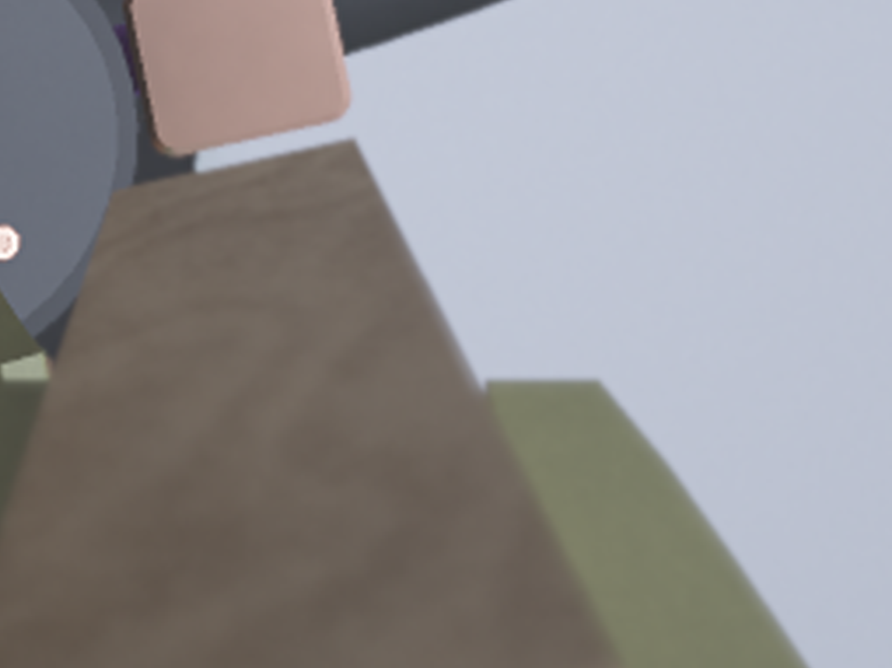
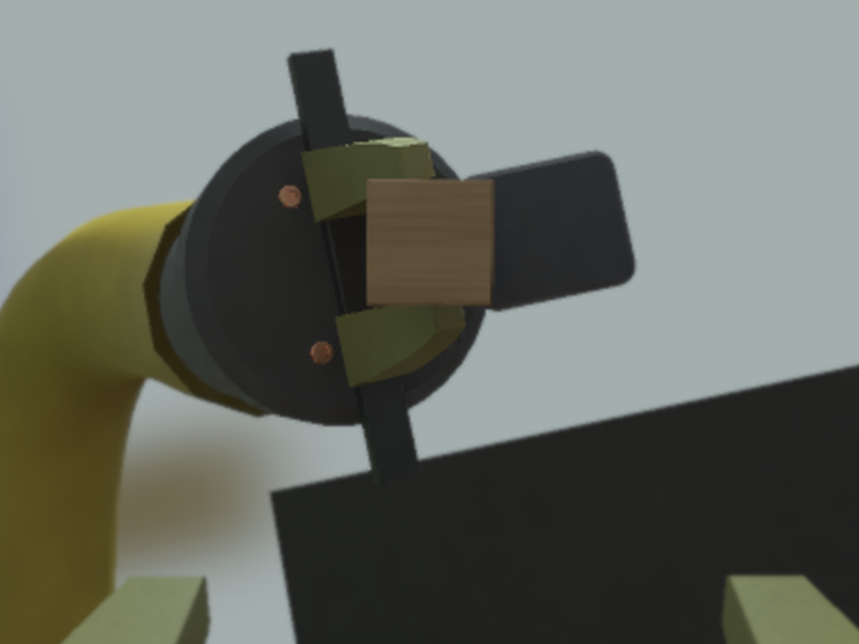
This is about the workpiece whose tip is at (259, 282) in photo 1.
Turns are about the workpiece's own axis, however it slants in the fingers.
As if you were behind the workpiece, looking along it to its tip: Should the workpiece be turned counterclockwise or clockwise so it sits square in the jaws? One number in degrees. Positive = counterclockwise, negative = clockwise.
-12
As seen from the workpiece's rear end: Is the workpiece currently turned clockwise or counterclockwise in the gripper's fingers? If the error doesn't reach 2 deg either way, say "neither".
Counterclockwise
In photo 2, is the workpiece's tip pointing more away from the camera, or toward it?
Toward
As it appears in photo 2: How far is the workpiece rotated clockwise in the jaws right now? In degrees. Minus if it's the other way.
12
